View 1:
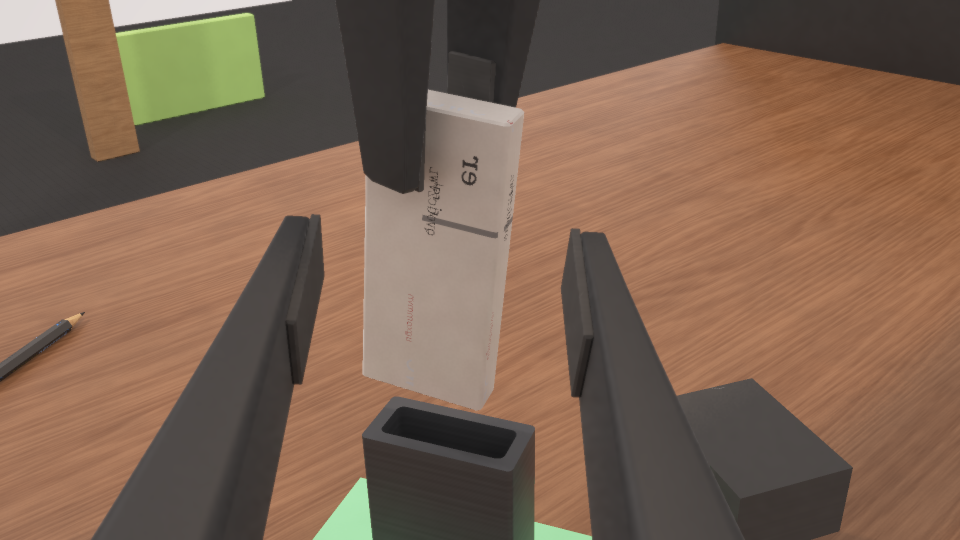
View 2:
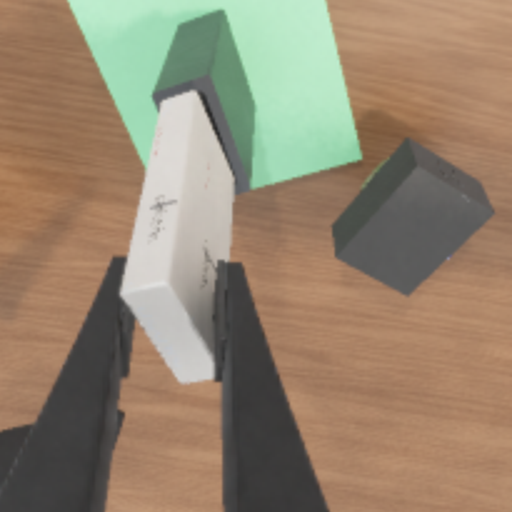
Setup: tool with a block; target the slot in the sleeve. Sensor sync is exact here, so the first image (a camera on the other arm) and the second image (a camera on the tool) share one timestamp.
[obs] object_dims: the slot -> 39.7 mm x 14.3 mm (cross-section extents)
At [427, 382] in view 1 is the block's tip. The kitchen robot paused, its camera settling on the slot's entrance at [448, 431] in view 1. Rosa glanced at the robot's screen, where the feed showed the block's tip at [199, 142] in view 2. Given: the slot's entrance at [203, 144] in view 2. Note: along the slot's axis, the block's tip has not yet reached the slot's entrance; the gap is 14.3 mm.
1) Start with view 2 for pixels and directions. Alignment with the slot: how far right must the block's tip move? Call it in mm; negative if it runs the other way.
1.5

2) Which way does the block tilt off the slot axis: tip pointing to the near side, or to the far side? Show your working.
If it were straight, the block would be seen about 27° from end-on
It's seen about 33° from end-on
Its back end leans 33 - 27 = 6° to the far side, so its tip points to the near side
=> near side

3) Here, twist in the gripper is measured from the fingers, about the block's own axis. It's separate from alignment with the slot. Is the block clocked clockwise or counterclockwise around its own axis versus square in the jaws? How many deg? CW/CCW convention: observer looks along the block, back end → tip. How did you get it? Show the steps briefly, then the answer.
Across its tip, its midline runs from [184, 147] to [215, 137]
Square in the fingers, that would run from [182, 140] to [216, 144]
So it's rolled about 25° counterclockwise
=> counterclockwise, 25°

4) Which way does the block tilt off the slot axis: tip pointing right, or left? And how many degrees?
left, 2°

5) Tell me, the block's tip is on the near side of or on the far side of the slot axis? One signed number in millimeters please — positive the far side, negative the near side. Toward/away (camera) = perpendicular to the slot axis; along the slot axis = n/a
-7.6
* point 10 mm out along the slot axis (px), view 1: [447, 404]
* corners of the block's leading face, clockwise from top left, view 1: [380, 355], [492, 388], [478, 411], [363, 375]
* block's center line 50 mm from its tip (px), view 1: [437, 235]
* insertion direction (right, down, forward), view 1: [0.02, 0.89, 0.45]
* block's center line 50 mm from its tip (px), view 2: [187, 238]
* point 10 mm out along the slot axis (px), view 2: [200, 157]
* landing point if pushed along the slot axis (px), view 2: [203, 124]
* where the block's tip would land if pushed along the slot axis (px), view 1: [430, 421]

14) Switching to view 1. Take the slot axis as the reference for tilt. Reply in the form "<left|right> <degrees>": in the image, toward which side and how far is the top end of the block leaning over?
right 6

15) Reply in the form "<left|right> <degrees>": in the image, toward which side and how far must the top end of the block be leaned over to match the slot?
left 6
